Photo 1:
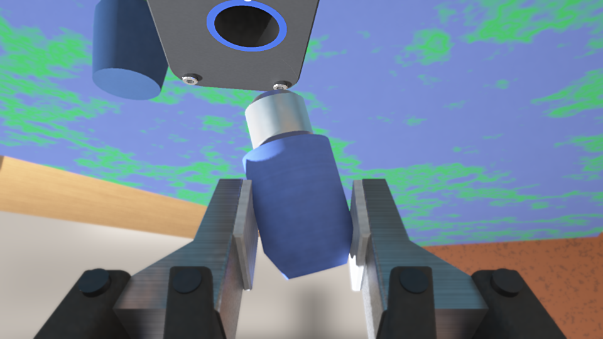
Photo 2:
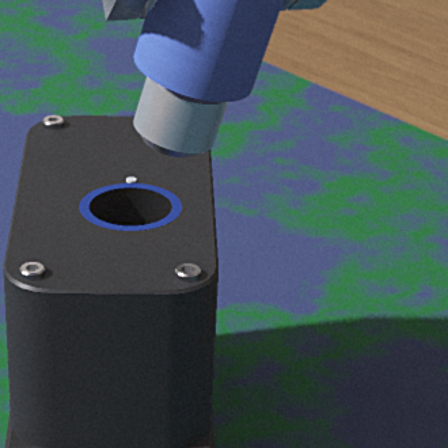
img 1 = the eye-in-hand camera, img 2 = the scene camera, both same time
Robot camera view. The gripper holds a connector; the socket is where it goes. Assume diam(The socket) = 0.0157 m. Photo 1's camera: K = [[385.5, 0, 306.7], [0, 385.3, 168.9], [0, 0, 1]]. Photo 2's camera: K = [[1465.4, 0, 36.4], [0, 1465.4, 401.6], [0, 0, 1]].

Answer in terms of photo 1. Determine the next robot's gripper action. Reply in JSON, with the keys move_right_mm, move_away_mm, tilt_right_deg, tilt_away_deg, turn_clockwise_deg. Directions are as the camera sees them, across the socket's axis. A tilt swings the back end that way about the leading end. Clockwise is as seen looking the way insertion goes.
{"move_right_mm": -7.0, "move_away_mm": -6.0, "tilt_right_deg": -15, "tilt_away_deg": -2, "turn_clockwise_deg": 0}
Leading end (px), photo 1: [272, 99]
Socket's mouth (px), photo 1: [247, 27]
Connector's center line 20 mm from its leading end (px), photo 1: [292, 175]
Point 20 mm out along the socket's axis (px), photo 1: [243, 101]
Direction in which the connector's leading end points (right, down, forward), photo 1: [-0.25, -0.94, 0.23]
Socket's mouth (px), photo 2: [130, 206]
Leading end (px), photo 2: [170, 142]
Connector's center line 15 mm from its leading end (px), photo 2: [194, 66]
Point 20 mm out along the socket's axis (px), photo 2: [131, 107]
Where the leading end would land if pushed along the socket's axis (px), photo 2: [168, 221]
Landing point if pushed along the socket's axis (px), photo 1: [274, 45]
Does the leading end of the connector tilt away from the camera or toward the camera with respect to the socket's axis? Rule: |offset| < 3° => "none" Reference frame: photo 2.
none
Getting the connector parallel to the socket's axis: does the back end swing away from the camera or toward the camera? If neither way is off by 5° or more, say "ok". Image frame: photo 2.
ok
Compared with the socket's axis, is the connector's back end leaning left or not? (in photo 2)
No
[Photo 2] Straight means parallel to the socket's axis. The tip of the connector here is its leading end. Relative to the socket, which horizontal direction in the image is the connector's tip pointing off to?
Left
